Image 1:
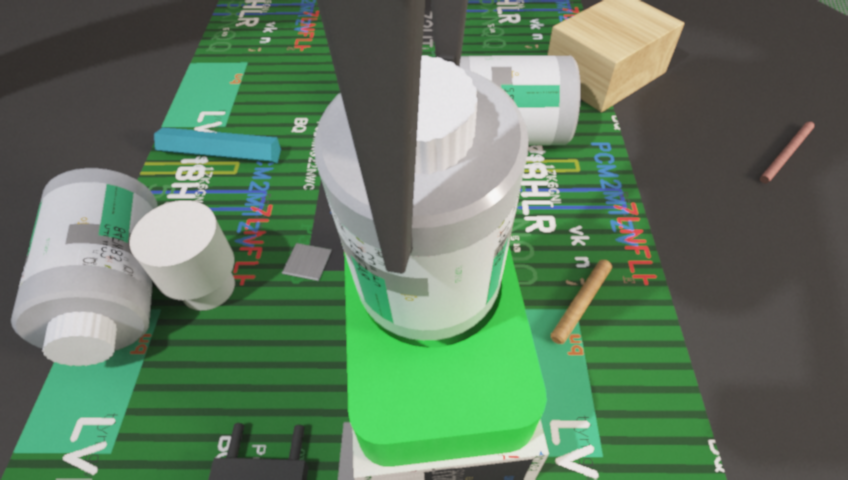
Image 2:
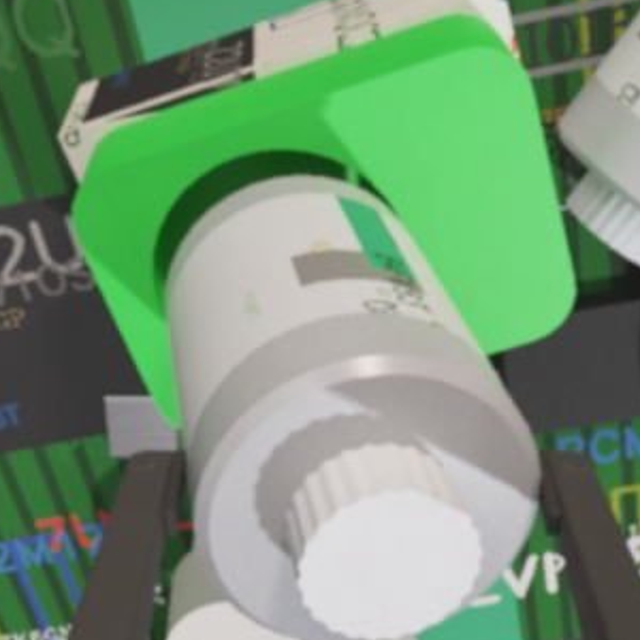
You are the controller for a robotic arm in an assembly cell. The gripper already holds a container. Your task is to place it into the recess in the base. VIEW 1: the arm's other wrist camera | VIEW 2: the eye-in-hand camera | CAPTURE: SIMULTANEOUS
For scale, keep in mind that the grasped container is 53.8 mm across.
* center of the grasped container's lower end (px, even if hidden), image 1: (428, 273)
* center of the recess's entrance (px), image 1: (431, 282)
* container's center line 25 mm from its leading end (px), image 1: (426, 239)
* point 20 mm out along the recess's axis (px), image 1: (430, 252)
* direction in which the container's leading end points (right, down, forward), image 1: [0.03, 0.50, 0.87]
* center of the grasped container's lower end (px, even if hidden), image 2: (294, 298)
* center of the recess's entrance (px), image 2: (282, 275)
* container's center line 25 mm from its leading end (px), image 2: (314, 354)
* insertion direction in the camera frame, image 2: [-0.05, -0.55, 0.83]
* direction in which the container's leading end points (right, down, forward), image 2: [-0.17, -0.53, 0.83]
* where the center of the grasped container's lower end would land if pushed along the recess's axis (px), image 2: (293, 277)
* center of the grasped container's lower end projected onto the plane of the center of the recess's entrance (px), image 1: (428, 287)

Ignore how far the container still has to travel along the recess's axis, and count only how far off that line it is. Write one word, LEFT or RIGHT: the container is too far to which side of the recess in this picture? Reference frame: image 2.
RIGHT

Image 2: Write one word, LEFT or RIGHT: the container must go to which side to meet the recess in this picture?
LEFT

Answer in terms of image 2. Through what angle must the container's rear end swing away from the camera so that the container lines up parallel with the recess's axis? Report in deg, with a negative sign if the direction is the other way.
1

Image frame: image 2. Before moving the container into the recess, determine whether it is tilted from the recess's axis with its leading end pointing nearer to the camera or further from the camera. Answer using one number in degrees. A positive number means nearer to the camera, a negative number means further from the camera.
-1

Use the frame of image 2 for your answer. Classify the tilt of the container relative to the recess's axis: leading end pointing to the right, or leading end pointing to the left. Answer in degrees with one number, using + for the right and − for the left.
-7

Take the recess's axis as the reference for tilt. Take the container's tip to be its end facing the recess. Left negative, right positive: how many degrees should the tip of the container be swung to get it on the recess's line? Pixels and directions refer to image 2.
7°
